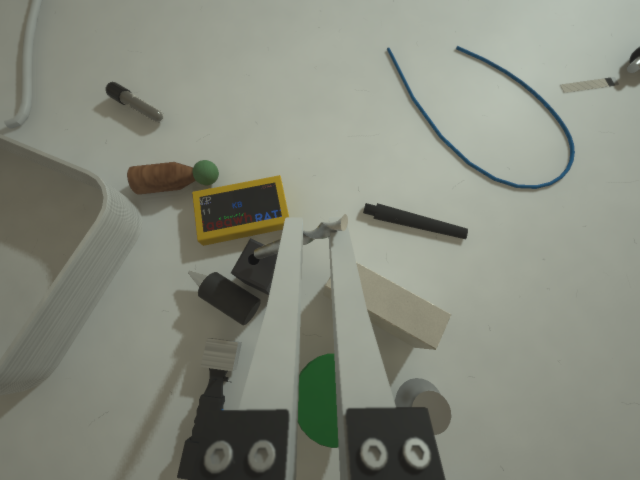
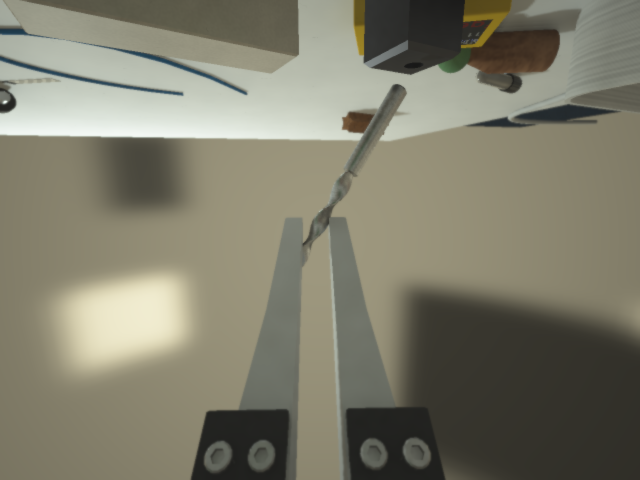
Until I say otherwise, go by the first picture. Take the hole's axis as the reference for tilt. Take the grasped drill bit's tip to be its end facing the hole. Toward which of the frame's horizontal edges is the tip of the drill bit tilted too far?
Toward the top edge
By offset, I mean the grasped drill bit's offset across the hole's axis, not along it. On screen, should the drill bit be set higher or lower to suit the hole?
lower
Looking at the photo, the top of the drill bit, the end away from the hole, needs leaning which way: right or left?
left
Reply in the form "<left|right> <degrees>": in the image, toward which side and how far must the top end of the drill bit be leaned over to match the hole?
left 31
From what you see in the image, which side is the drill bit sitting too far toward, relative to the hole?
The right
